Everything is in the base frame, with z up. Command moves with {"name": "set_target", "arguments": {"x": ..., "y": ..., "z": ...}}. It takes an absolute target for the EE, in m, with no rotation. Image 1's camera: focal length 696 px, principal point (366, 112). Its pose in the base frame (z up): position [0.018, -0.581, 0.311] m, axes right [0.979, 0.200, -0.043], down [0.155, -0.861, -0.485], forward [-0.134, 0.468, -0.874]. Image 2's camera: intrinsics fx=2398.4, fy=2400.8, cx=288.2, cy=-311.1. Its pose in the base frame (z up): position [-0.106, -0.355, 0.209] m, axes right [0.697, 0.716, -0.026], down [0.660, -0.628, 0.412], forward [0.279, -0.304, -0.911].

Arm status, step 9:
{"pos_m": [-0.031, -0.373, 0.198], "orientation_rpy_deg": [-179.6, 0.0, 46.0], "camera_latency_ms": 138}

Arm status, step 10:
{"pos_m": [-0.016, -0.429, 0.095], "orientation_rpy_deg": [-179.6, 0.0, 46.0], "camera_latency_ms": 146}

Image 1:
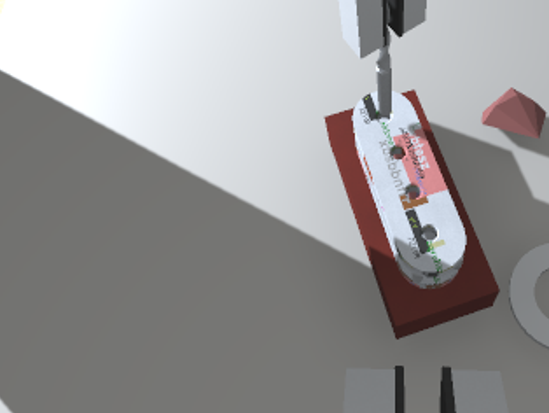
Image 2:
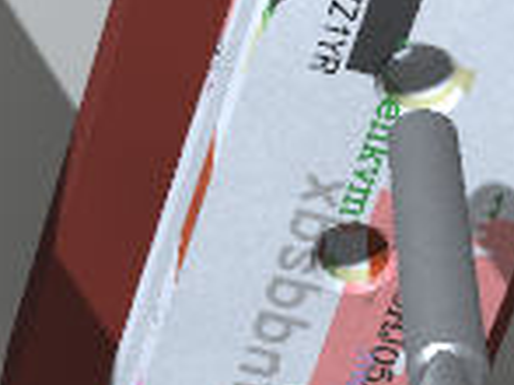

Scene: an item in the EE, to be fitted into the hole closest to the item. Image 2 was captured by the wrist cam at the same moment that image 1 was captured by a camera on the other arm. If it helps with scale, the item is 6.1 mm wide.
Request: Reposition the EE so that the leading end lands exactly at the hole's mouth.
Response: {"name": "set_target", "arguments": {"x": -0.017, "y": -0.428, "z": 0.089}}
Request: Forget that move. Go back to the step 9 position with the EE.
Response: {"name": "set_target", "arguments": {"x": -0.031, "y": -0.373, "z": 0.198}}
